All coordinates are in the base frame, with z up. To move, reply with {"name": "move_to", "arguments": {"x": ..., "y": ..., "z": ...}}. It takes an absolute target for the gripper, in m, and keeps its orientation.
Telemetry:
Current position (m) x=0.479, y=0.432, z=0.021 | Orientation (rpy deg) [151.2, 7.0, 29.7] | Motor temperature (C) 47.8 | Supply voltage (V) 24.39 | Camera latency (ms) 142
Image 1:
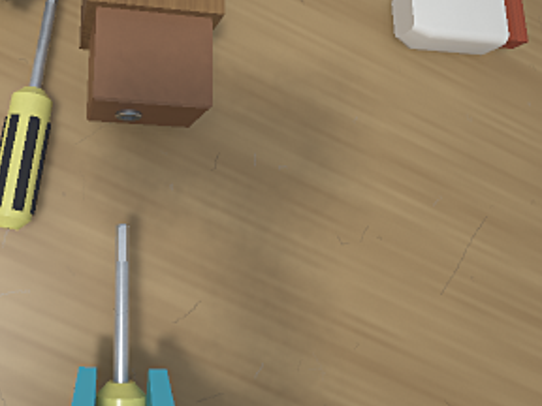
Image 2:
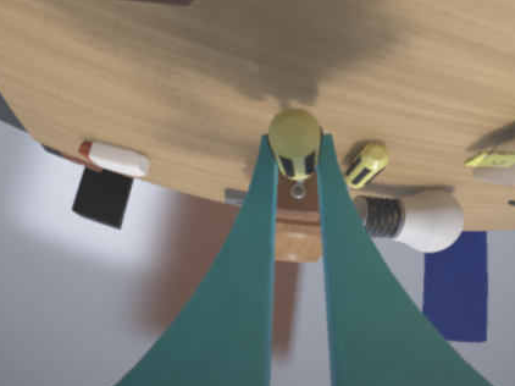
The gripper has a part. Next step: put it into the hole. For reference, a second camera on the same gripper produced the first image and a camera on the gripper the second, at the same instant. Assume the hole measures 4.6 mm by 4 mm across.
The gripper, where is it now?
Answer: x=0.479, y=0.432, z=0.021
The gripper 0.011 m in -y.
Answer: {"name": "move_to", "arguments": {"x": 0.479, "y": 0.421, "z": 0.021}}
